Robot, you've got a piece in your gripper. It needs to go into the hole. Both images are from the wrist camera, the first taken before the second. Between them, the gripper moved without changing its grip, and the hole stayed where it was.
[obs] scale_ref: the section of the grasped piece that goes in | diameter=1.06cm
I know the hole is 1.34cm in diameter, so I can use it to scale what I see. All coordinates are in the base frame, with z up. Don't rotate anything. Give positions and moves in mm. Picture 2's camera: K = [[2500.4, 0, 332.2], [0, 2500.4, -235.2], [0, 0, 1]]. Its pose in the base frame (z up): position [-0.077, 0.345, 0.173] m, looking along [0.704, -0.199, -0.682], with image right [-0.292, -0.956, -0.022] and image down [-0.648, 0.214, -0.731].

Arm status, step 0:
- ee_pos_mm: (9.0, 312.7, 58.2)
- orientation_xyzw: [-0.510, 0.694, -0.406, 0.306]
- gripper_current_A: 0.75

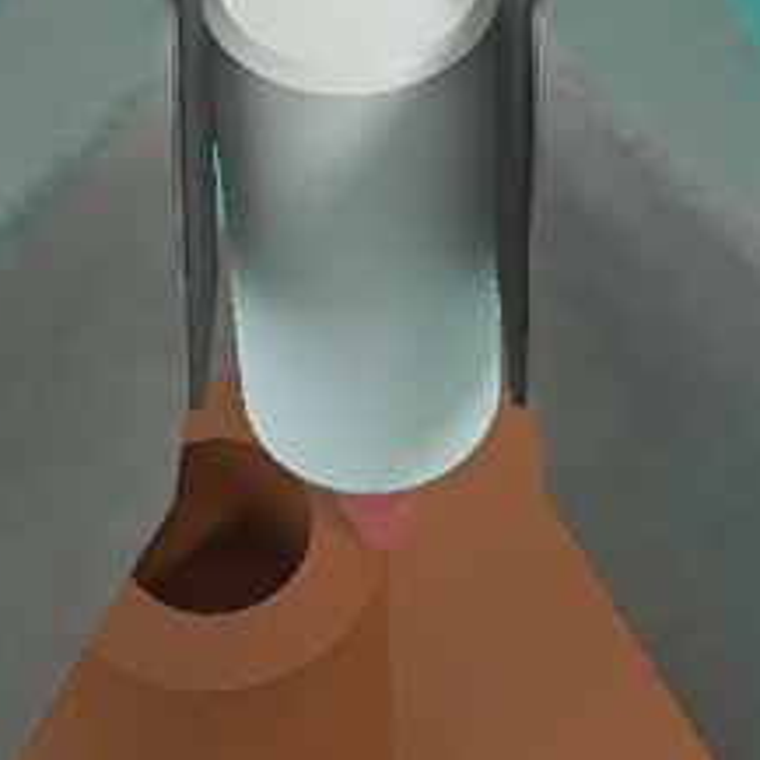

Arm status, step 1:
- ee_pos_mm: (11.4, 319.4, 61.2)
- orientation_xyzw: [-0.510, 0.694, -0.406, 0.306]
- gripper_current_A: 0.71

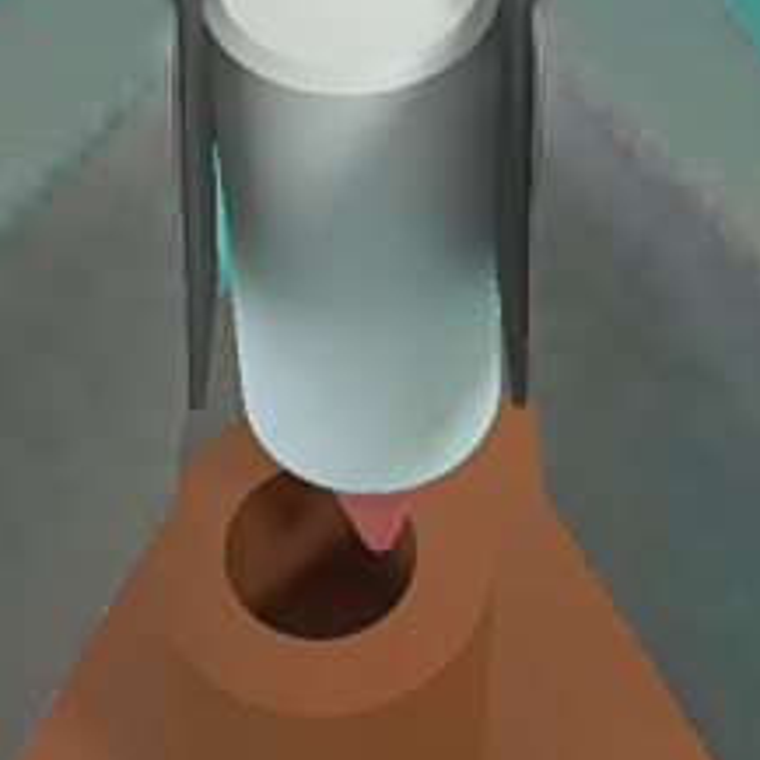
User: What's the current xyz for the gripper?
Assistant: (11.4, 319.4, 61.2)
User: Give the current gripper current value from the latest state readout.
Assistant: 0.71 A
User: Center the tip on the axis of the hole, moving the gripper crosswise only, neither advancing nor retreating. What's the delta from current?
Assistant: (2.1, 3.6, 0.0)
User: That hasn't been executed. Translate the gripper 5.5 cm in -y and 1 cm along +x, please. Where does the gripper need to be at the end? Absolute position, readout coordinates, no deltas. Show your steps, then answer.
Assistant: Now at (11.4, 319.4, 61.2)
Move by (10.0, -55.0, 0.0)
x: 11.4 + 10.0 = 21.4
y: 319.4 - 55.0 = 264.4
z: 61.2 + 0.0 = 61.2
Final answer: (21.4, 264.4, 61.2)
